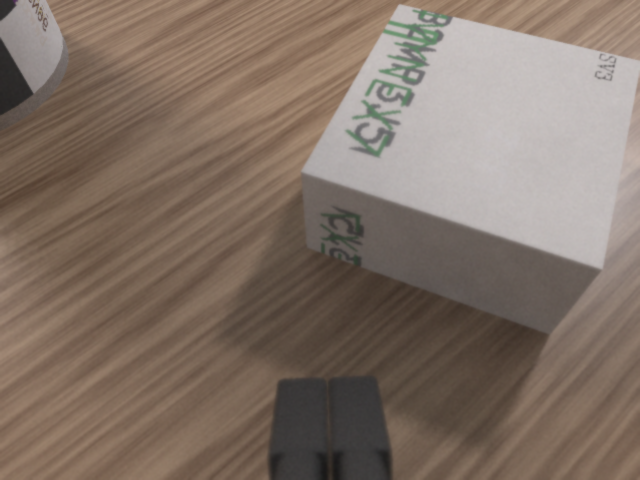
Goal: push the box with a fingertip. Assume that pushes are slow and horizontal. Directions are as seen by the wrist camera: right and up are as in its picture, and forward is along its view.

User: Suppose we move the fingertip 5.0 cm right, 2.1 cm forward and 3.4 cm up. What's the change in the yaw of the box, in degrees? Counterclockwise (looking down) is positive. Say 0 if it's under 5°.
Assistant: 27

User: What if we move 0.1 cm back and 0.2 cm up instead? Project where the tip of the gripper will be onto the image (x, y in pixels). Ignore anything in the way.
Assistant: (328, 401)

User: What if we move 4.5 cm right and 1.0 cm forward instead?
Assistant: (537, 397)

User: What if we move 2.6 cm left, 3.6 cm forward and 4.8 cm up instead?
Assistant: (227, 187)
